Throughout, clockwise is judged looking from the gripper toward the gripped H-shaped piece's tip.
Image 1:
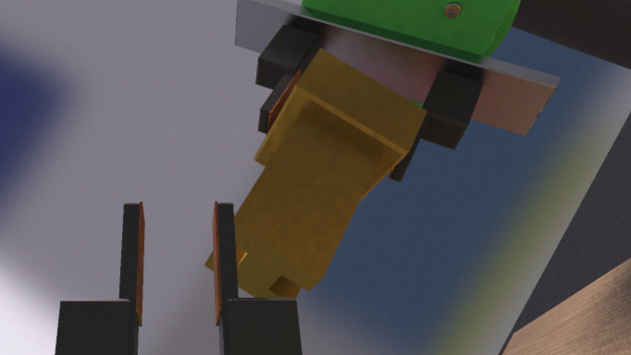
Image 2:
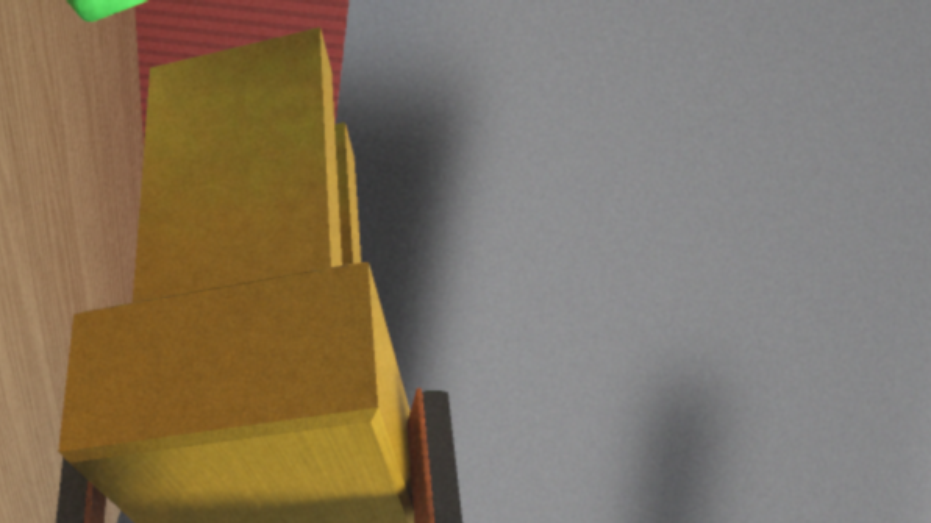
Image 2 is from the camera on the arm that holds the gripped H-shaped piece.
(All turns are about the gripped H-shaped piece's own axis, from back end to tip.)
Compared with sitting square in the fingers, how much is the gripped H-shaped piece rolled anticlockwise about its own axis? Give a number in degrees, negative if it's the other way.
16
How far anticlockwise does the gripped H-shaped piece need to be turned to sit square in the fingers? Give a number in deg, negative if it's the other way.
-16
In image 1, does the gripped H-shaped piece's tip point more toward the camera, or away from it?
toward
